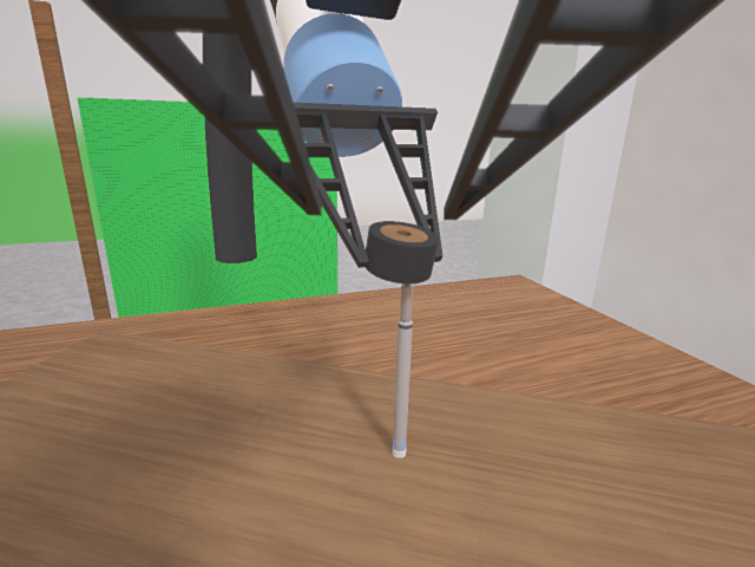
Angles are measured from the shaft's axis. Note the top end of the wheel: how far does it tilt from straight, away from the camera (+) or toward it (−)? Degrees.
-6°
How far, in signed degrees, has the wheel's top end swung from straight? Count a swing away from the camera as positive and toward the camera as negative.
-6°
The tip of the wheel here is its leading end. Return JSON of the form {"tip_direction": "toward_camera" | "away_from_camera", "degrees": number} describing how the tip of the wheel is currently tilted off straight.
{"tip_direction": "away_from_camera", "degrees": 6}
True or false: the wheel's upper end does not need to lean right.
true
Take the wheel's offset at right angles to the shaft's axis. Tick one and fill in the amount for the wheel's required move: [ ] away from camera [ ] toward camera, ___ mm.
Away from camera, 9.5 mm
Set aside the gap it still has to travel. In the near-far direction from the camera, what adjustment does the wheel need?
Move it farther from the camera.
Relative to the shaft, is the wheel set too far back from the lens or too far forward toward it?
Too far forward toward the lens, 9.5 mm.
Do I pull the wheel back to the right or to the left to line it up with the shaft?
right
